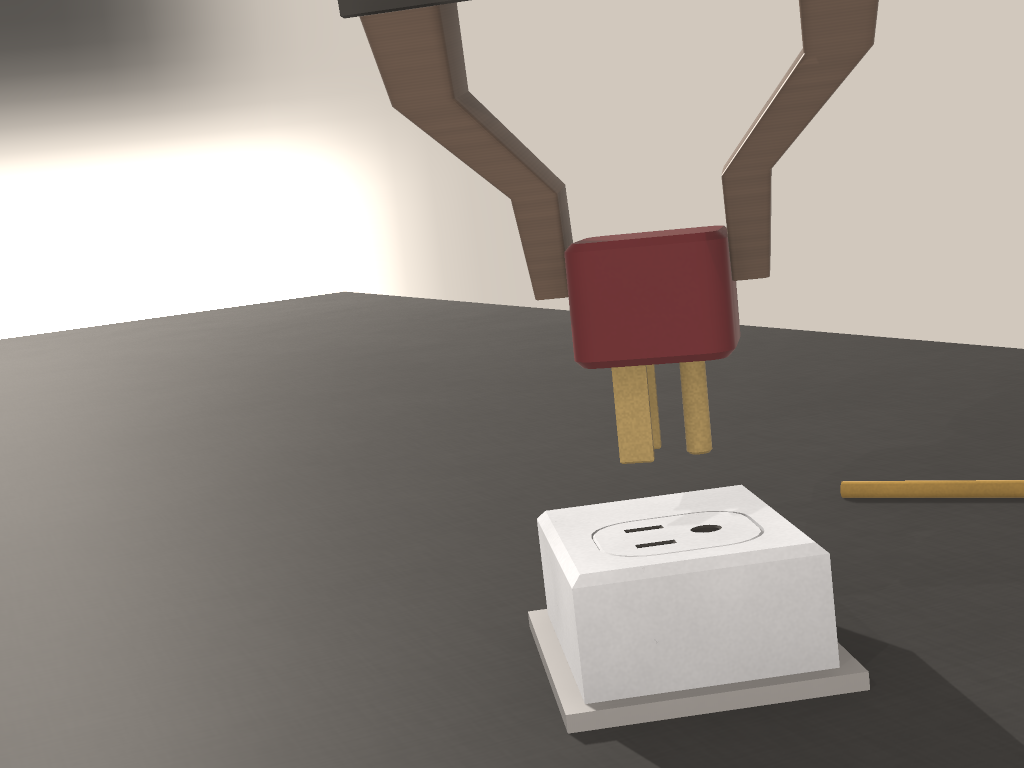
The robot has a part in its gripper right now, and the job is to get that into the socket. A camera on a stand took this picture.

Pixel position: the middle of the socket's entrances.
[676, 532]
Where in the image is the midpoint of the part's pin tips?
[668, 454]
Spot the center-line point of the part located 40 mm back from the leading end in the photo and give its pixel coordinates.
[650, 242]
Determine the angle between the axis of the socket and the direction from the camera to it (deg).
76 degrees
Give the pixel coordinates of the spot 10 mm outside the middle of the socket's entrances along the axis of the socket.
[670, 481]
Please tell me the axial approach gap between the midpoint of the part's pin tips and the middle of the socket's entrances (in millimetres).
15.7 mm
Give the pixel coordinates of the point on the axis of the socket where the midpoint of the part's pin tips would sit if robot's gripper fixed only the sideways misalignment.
[667, 452]
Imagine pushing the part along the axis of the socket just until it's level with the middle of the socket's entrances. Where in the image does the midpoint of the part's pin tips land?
[676, 534]
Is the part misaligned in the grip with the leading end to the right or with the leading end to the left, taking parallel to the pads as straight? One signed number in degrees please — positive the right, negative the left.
-1
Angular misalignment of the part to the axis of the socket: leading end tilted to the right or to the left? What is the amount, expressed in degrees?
Left, 1 degree
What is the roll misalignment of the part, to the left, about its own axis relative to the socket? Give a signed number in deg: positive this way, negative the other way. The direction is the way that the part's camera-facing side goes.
+17
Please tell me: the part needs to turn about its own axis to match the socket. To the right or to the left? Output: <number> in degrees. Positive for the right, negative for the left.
+17
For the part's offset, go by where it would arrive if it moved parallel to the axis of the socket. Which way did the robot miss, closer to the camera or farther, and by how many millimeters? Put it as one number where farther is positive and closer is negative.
-1.8 mm
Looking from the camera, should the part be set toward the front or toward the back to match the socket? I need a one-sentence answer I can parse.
It should be set toward the back.
